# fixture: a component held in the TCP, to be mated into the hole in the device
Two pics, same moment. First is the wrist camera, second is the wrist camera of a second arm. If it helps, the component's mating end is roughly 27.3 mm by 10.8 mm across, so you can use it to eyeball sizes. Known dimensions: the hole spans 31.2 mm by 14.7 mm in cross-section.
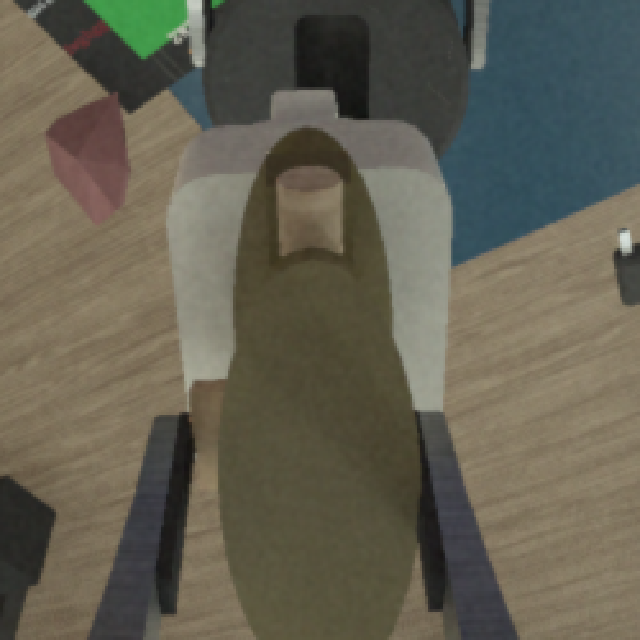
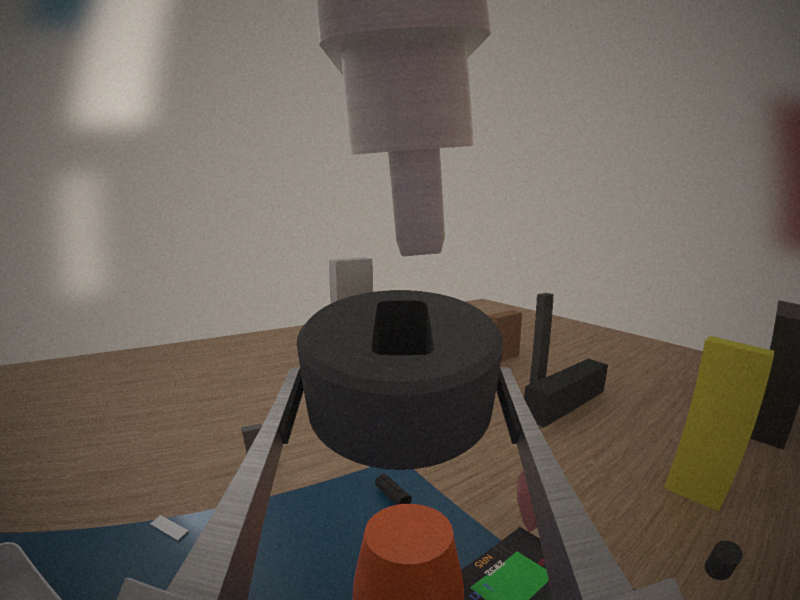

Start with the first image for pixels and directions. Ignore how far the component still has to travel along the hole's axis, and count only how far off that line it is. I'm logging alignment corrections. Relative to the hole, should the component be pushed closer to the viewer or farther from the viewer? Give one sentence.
It should be pushed closer to the viewer.
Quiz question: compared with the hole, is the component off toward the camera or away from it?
Away from it
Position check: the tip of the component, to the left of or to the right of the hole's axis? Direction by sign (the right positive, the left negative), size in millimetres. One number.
-3.2
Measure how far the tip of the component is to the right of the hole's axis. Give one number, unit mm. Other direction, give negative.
-3.2
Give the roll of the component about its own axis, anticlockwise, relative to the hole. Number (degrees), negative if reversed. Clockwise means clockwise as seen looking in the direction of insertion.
1
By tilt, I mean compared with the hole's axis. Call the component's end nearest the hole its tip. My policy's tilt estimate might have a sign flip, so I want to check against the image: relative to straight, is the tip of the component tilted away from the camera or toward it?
The tip is tilted away from the camera.
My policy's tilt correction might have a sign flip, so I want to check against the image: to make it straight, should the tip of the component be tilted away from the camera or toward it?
The tip should be tilted toward the camera.
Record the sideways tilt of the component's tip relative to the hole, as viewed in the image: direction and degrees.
Left, 5°
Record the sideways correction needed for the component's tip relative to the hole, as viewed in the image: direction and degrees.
Right, 5°
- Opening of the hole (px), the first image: (332, 90)
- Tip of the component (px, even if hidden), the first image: (305, 154)
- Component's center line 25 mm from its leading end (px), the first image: (308, 214)
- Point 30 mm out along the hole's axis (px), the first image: (325, 149)
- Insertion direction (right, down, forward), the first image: [0.09, -0.47, 0.88]
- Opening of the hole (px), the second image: (402, 324)
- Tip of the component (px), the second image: (418, 241)
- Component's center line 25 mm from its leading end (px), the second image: (410, 142)
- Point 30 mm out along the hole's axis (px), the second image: (402, 209)
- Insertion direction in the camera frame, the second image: [0.00, 0.92, 0.39]
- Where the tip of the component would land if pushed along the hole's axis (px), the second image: (416, 316)
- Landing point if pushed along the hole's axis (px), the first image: (312, 113)
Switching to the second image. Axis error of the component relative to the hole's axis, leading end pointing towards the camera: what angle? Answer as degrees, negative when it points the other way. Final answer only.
-1
